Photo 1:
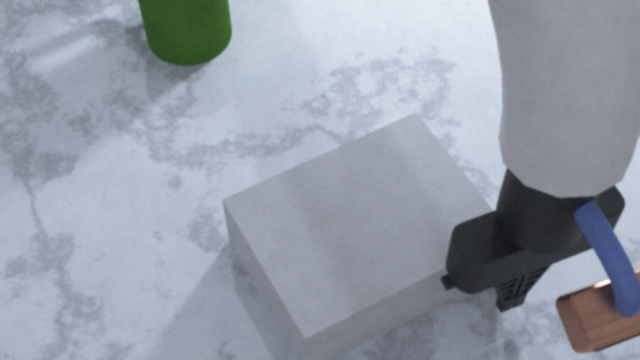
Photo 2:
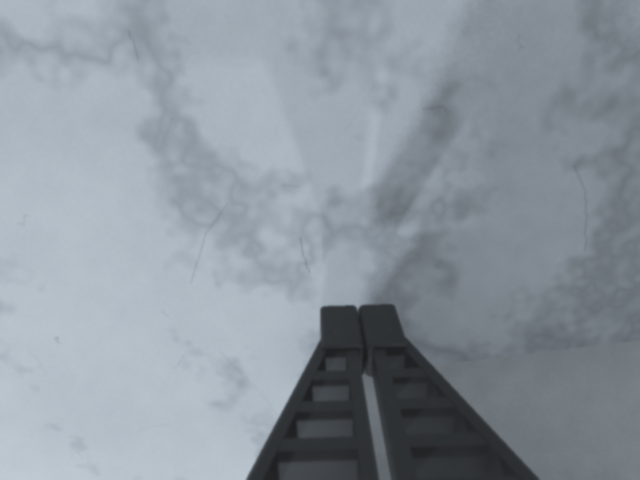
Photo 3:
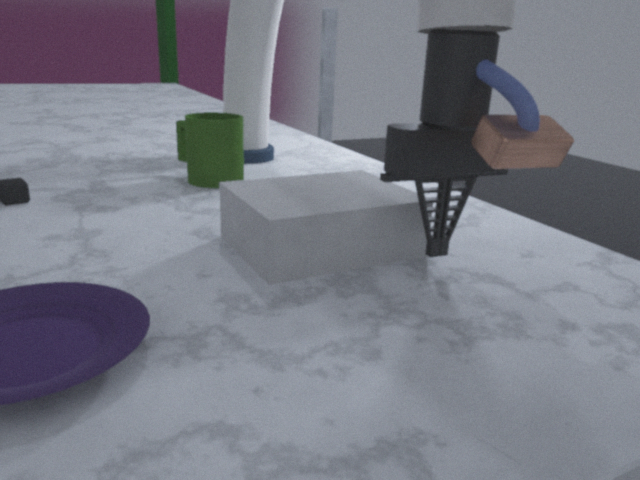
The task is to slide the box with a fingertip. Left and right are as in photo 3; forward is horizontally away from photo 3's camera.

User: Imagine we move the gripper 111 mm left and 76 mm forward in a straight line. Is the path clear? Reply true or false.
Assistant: false
